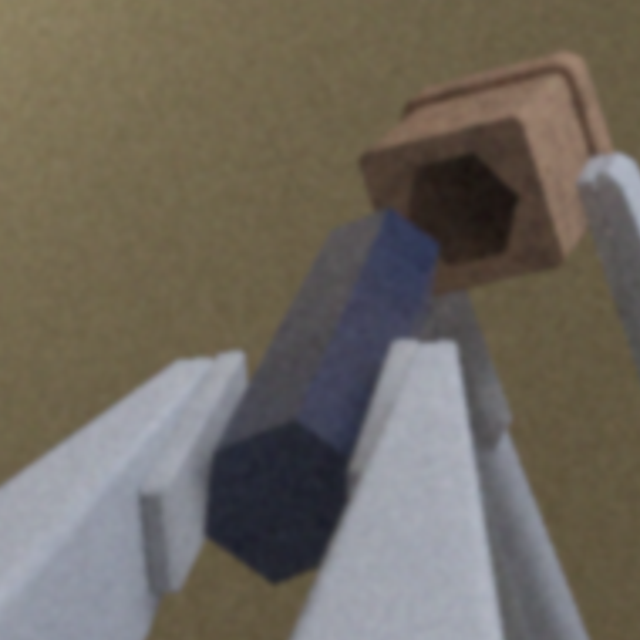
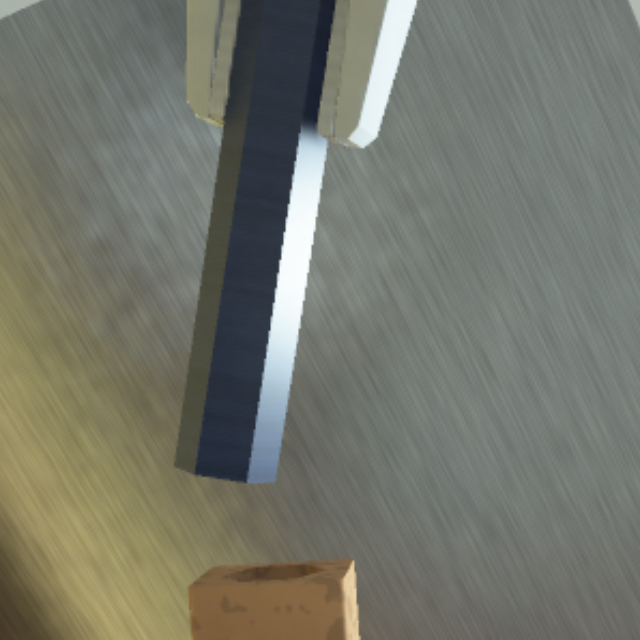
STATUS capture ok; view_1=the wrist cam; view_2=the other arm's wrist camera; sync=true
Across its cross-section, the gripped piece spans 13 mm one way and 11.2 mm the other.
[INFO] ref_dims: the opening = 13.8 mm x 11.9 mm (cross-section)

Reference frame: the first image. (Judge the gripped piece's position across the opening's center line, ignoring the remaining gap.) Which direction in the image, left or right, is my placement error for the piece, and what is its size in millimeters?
Left, 4.8 mm

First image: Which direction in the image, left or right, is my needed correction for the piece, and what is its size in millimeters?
Right, 4.8 mm

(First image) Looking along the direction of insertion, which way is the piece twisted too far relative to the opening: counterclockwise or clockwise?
counterclockwise

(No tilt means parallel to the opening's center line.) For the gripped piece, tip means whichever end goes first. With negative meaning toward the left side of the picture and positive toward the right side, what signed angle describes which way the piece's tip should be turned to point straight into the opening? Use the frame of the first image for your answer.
+12.3°

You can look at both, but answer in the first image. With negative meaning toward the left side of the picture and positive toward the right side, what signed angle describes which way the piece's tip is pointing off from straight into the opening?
-12.3°

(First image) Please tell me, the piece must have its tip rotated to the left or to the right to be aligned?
To the right.

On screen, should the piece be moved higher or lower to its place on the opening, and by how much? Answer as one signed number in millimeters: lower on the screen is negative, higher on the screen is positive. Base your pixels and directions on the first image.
+2.3 mm

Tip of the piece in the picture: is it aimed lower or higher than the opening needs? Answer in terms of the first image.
lower
